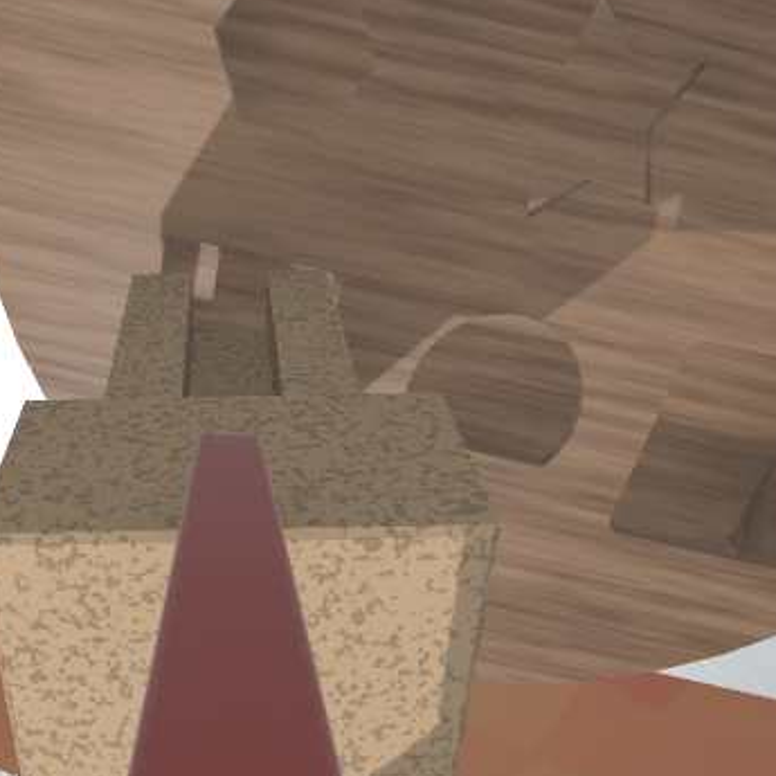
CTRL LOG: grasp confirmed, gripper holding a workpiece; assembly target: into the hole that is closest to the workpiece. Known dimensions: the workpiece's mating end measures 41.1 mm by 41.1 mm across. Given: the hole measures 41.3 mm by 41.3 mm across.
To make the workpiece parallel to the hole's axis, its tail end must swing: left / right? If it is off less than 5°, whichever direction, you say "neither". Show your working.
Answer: Tip at [230, 366]
30 mm back along its center line: [231, 419]
If it were straight, that would be at [213, 414]
The difference has a component of 18.9 px right
At about 4.94 px/mm, that's 18.9 / 4.94 = 3.8 mm
Its tail end leans asin(3.8 / 30) = 7° that way, so its tip points left
=> Left

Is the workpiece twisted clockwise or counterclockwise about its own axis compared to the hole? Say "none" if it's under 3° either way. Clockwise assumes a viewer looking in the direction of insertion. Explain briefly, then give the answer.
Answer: Across its tip, its midline runs from [145, 368] to [316, 365]
Matched to the hole, that would run from [145, 351] to [313, 382]
So it's rolled about 11° counterclockwise
=> Counterclockwise

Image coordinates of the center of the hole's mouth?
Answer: [237, 347]

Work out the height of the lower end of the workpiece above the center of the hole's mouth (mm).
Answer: 14.6 mm

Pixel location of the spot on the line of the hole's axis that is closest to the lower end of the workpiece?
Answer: [230, 366]

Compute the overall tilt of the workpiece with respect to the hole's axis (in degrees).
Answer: 7°
